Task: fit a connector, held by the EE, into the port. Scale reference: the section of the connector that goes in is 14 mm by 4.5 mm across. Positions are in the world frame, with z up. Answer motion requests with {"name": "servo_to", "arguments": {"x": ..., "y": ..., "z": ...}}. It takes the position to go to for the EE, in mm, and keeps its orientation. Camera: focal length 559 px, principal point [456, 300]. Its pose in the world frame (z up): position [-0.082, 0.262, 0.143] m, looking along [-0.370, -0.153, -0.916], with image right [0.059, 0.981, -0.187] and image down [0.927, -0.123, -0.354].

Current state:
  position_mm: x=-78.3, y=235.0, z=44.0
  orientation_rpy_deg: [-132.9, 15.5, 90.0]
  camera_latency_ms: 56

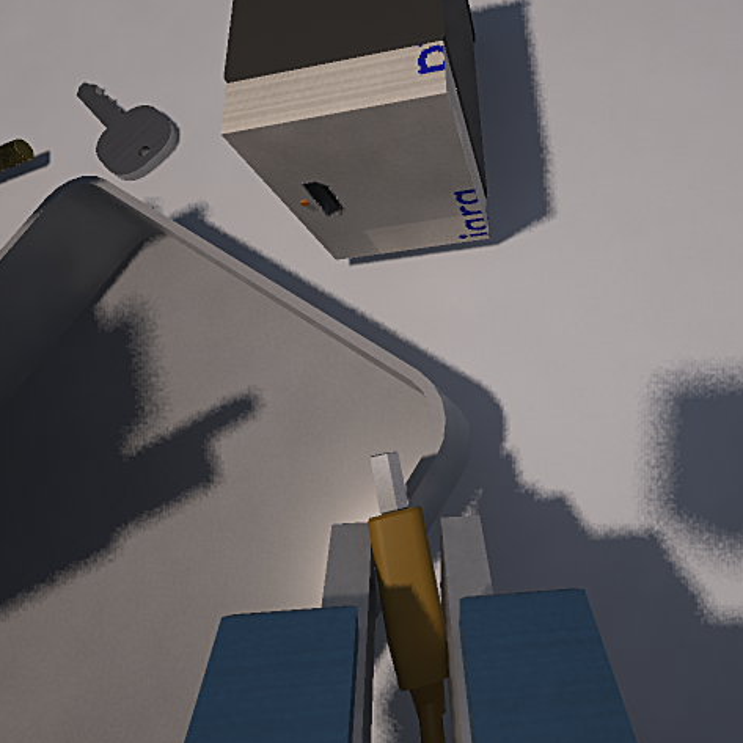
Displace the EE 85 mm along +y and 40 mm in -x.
{"name": "servo_to", "arguments": {"x": -118.3, "y": 320.0, "z": 44.0}}
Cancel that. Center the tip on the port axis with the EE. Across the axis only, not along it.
{"name": "servo_to", "arguments": {"x": -78.3, "y": 217.8, "z": 33.0}}
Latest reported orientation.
[-132.9, 15.5, 90.0]
